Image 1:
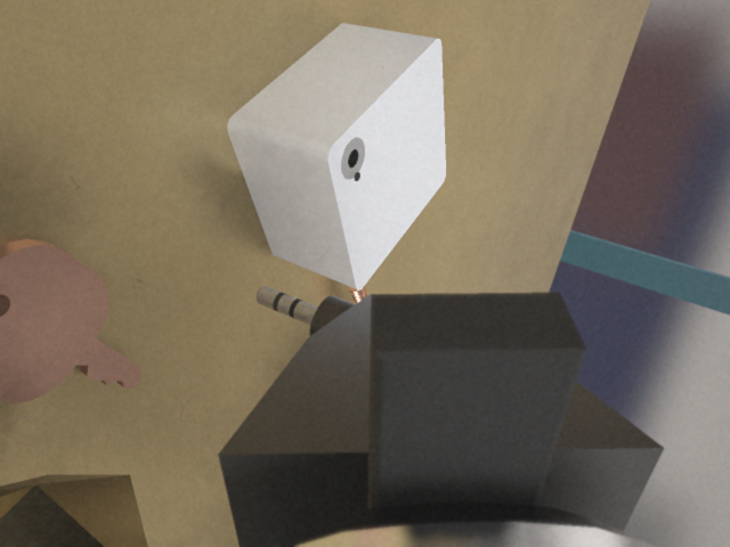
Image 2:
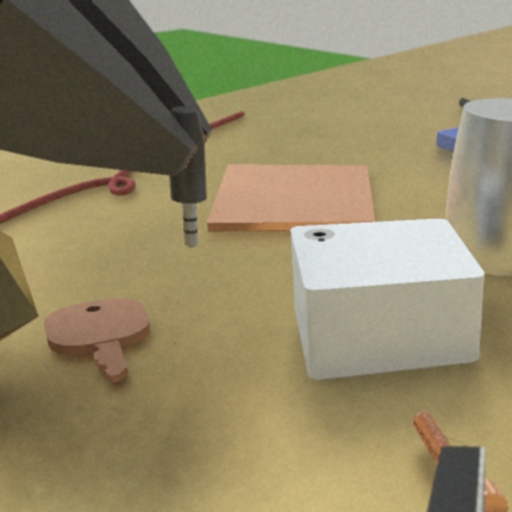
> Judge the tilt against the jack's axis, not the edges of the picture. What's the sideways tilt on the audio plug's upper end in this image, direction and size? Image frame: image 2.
Right, 3°

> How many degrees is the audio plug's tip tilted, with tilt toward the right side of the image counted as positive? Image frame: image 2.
-3°

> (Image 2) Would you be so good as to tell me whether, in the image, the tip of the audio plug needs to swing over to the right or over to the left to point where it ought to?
It needs to swing 3° over to the right.

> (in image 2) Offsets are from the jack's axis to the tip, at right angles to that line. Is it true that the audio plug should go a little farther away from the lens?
Yes

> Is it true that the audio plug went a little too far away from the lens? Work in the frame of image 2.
No

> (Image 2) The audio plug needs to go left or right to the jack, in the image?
Right

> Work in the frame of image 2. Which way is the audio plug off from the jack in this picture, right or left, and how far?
Left, 35 mm
